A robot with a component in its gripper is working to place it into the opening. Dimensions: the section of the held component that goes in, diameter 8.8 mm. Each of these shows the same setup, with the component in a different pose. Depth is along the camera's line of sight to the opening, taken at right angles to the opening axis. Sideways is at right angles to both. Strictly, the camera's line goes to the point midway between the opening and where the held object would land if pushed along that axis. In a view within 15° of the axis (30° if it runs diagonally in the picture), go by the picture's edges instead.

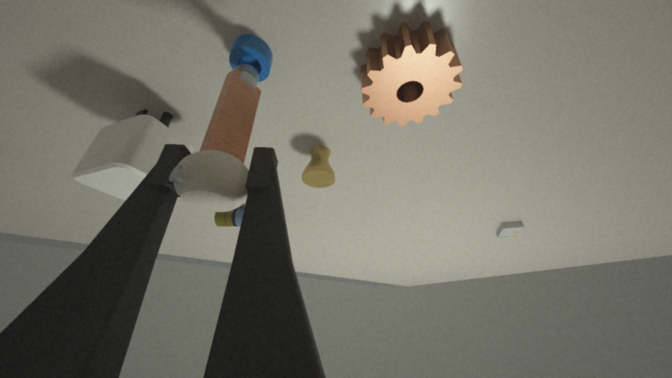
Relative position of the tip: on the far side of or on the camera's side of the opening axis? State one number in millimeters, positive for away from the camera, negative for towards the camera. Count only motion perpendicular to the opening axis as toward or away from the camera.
0.0
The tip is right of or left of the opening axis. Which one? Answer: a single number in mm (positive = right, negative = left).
0.0
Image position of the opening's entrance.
[249, 66]
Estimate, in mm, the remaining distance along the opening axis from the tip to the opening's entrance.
4.5 mm

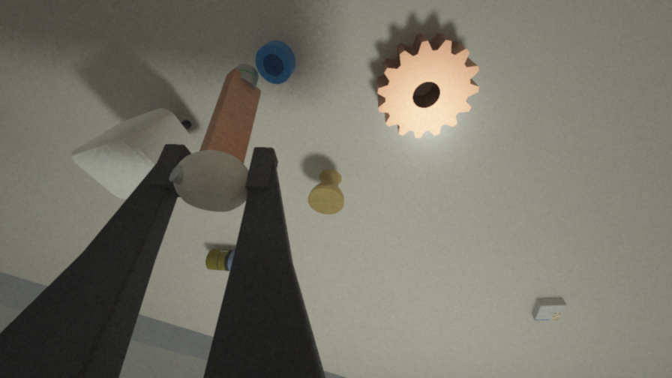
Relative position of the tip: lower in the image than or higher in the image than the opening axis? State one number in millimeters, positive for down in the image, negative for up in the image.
-0.2
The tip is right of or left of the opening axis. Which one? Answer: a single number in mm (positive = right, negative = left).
-6.7
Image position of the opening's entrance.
[273, 65]
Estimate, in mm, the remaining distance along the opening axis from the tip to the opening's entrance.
12.4 mm

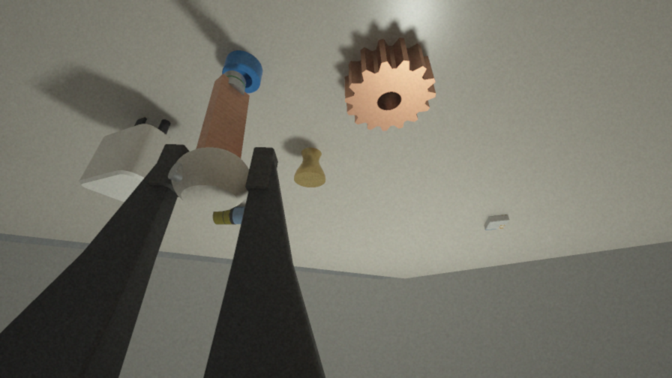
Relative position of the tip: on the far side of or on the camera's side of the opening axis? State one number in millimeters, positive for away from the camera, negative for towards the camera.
-4.9
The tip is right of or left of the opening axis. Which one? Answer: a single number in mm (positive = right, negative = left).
-2.5
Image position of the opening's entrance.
[241, 79]
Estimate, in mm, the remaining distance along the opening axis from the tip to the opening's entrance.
7.3 mm

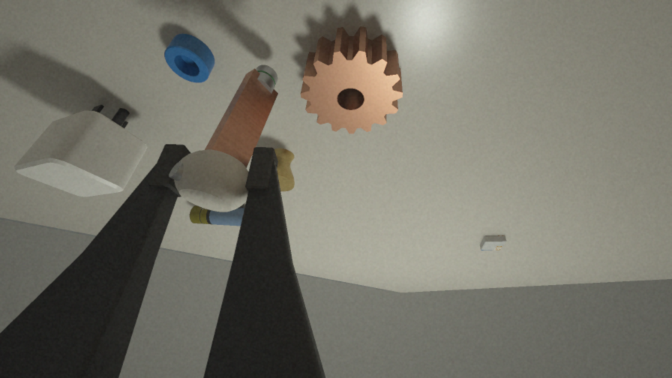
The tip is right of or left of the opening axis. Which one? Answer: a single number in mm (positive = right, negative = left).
+26.1
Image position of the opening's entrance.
[186, 66]
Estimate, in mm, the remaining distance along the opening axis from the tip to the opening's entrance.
0.6 mm

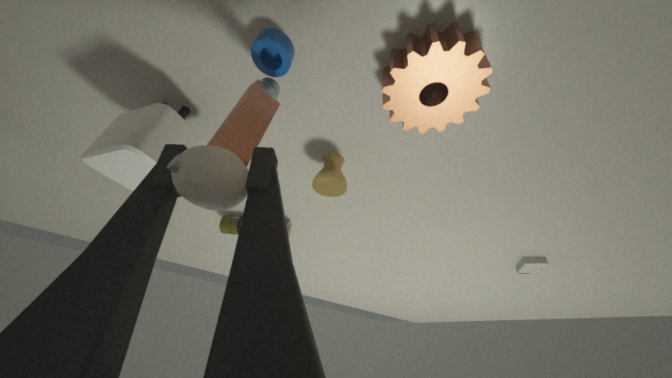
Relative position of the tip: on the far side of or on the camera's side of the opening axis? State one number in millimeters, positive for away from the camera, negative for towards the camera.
+7.2
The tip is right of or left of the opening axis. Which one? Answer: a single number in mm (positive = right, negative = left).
+4.4
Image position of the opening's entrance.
[270, 59]
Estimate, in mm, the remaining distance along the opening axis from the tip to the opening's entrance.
6.2 mm

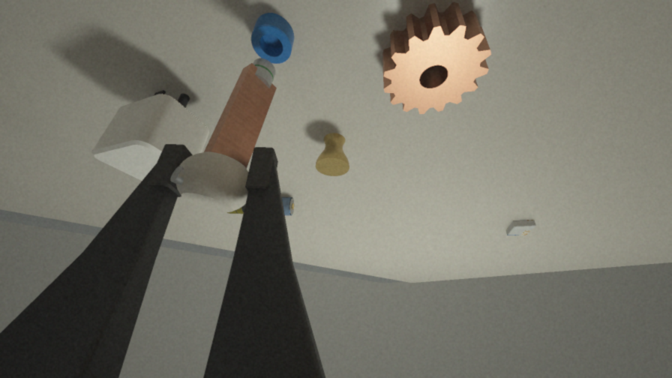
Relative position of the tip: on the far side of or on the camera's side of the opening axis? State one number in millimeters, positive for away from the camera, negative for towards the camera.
+2.0
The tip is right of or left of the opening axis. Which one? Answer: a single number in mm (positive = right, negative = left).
0.0
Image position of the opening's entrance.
[271, 46]
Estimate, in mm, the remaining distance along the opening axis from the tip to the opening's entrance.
11.0 mm

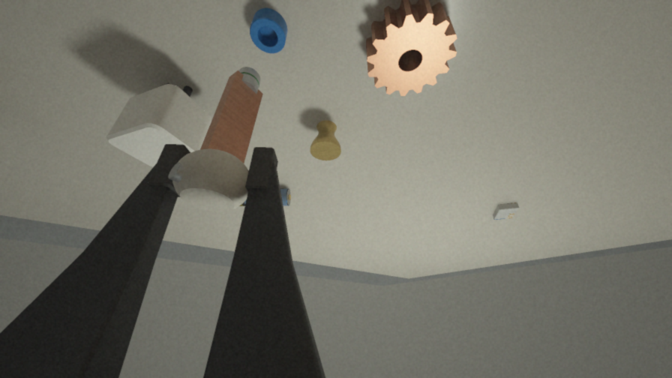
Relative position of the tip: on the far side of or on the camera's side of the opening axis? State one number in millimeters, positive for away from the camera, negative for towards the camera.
+1.5
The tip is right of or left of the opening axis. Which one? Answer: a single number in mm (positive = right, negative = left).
-2.7
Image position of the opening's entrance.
[267, 37]
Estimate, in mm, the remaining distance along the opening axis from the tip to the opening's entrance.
27.5 mm

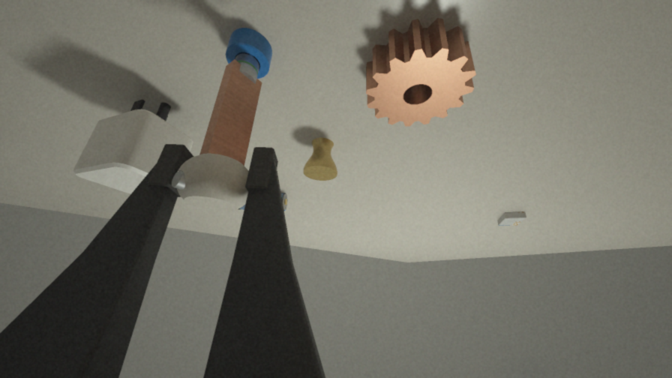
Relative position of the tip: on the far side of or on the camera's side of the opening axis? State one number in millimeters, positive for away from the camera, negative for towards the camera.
0.0
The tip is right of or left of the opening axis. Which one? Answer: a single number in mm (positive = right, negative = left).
0.0
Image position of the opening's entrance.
[247, 63]
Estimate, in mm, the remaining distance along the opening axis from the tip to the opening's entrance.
0.2 mm
